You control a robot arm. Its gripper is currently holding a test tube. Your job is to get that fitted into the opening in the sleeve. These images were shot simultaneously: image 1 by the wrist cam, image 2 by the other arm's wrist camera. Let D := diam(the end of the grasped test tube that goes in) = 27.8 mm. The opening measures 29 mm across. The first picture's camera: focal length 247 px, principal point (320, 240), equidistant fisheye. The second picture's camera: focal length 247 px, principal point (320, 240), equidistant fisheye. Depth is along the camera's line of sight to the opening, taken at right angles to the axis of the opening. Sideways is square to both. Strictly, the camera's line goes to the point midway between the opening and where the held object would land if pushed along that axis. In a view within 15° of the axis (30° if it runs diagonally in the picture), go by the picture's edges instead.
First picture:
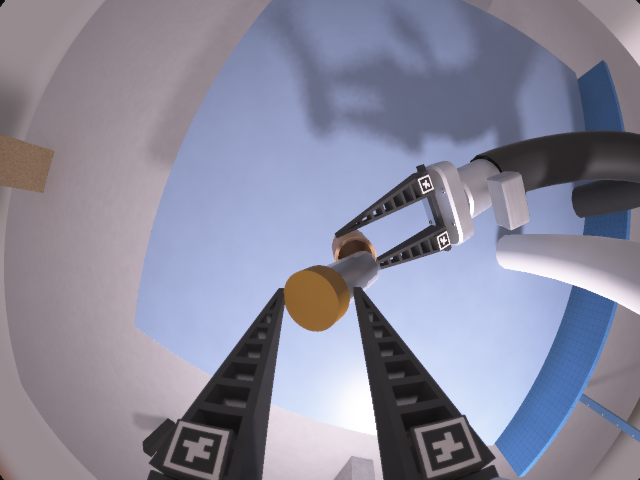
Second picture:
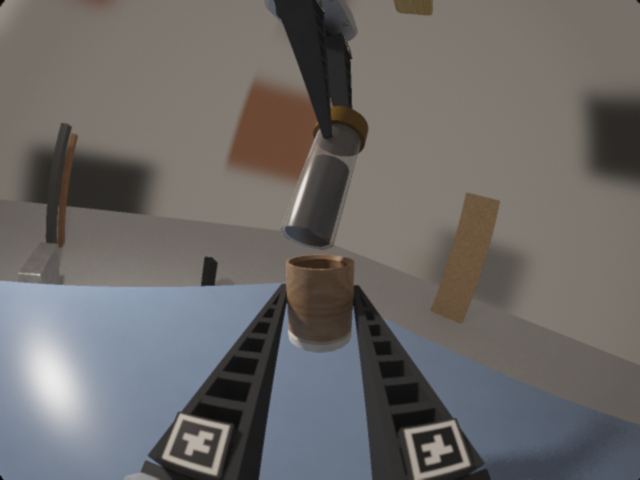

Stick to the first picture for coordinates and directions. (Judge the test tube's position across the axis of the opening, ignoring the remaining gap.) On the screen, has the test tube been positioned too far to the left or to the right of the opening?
It has been positioned too far to the right.
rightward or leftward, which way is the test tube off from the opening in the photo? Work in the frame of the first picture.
rightward
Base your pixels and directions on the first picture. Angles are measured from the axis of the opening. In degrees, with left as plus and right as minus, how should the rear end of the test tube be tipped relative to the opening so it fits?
-24°
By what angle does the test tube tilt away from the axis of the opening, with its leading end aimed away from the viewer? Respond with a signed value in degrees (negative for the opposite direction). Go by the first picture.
20
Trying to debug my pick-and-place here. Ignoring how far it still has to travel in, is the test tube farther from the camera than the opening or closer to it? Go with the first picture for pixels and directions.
Farther
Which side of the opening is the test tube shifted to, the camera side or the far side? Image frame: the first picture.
The far side, 7 mm.
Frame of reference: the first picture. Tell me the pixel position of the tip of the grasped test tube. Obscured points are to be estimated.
(364, 268)
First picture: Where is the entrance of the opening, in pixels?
(355, 257)
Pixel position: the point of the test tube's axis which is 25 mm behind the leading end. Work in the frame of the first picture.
(352, 275)
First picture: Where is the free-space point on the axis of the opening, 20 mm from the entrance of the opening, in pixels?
(359, 265)
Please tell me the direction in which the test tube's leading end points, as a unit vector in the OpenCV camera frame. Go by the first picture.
[0.49, -0.12, 0.86]
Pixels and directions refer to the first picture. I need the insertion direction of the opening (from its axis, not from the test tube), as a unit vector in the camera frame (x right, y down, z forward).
[-0.01, -0.22, 0.98]
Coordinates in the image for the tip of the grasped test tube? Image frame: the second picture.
(306, 239)
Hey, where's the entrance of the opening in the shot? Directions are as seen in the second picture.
(320, 261)
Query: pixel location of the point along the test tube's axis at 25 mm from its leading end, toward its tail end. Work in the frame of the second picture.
(319, 197)
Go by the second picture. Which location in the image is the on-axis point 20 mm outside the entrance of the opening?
(320, 222)
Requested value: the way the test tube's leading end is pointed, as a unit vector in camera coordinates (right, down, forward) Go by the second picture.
[-0.27, 0.91, -0.31]
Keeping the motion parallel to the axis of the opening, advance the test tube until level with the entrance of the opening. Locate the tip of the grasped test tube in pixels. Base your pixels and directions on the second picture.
(306, 262)
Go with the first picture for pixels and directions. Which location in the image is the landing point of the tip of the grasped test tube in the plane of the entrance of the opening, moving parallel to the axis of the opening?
(361, 263)
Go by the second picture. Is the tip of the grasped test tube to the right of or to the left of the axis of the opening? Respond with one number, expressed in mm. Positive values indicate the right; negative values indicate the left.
-7
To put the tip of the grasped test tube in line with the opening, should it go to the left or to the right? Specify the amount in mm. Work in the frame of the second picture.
7 mm right
